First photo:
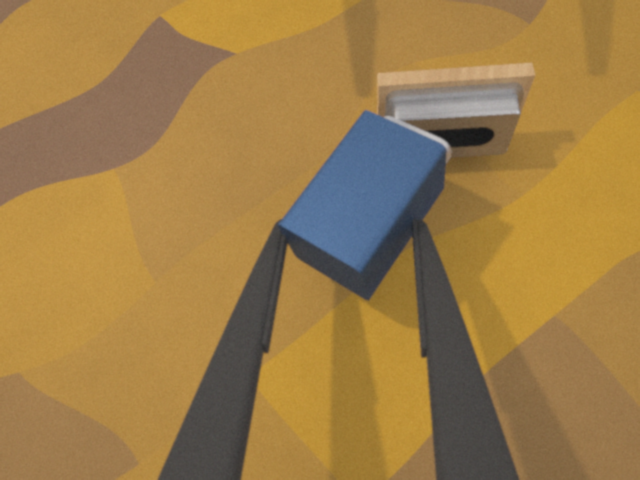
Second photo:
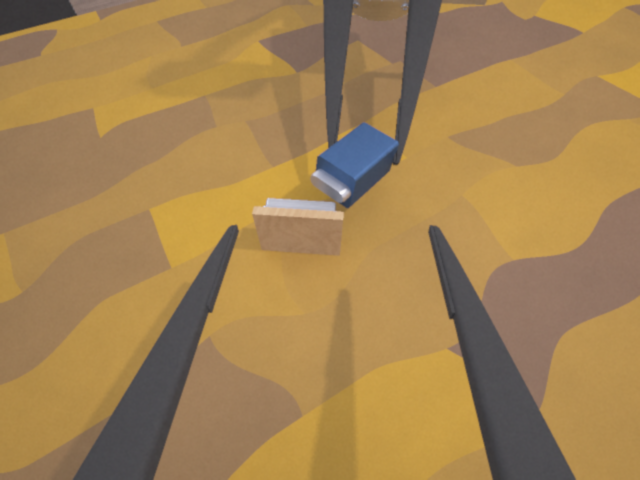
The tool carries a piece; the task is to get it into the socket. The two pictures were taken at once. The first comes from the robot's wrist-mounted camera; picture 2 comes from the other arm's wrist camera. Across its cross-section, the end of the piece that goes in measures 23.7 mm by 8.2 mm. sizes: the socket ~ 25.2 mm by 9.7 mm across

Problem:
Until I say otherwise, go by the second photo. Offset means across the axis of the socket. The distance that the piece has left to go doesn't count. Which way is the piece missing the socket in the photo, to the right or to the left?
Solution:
It's missing it to the right.
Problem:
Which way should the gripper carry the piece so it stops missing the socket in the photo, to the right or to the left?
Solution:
It should carry it to the left.
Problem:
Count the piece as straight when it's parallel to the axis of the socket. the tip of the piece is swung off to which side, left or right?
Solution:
left
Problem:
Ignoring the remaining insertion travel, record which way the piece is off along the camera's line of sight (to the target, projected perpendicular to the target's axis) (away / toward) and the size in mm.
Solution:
Toward, 13.3 mm
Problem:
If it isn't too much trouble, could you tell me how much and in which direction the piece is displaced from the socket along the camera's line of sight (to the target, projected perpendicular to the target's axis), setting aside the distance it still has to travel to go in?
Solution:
13.3 mm toward the camera
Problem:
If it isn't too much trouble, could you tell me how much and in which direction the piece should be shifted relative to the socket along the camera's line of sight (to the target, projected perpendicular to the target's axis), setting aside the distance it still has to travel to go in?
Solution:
13.3 mm away from the camera
